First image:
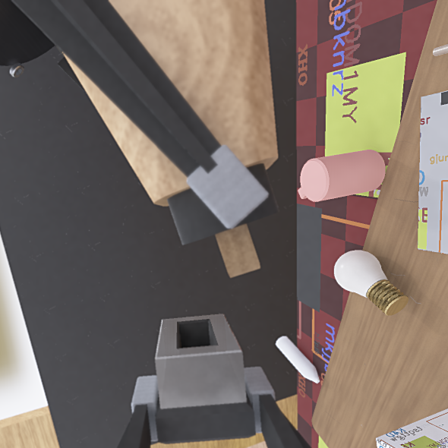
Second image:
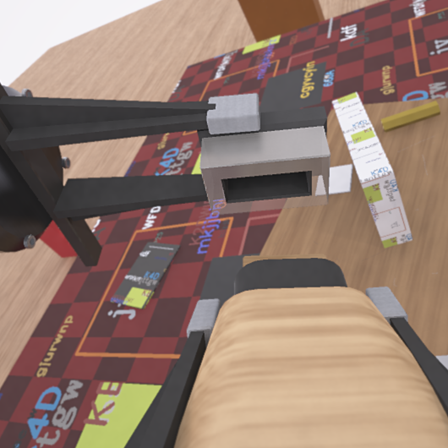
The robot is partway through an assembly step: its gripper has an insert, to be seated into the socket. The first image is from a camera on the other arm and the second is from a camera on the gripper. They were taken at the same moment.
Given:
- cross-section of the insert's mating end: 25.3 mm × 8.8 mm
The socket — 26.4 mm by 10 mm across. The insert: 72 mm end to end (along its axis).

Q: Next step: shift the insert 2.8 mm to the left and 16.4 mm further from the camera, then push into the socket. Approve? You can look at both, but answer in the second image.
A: Not yet. That move goes the wrong way. Swing the insert's rear end 14 deg further from the camera, pivoting on its leading end. Twist it 6 deg anticlockwise, as seen from its rear end. Move the insert 2.8 mm to the left and 16.4 mm nearer to the camera. Then guide it straight in.
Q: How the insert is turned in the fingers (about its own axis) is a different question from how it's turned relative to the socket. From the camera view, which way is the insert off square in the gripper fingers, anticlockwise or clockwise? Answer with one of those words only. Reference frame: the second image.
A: clockwise
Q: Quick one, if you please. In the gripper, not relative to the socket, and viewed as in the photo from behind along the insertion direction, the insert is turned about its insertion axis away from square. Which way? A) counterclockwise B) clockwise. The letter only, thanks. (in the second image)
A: B
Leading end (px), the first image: (242,267)
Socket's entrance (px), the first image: (195,332)
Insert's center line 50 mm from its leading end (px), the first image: (189,110)
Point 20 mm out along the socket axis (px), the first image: (188,267)
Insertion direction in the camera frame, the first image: [0.10, 0.99, 0.11]
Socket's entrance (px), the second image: (267,187)
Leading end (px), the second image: (283,265)
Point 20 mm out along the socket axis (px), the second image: (271,239)
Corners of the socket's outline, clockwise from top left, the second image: (223,180), (309,172), (309,194), (228,201)
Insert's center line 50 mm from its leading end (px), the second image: (308,433)
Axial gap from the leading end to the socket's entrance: 18.1 mm
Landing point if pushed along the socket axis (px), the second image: (279,219)
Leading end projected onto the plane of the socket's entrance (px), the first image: (247,324)
